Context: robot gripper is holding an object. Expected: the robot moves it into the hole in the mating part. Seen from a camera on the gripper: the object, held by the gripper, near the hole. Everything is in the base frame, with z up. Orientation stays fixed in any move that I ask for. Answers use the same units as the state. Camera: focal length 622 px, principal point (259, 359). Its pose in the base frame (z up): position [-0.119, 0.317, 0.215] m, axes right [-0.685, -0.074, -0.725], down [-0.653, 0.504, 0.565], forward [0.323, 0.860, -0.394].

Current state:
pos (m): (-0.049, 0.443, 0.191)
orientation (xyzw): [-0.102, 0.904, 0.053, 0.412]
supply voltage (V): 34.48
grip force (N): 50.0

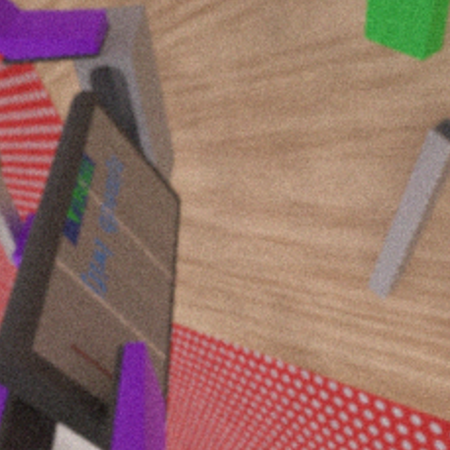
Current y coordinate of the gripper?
0.443 m
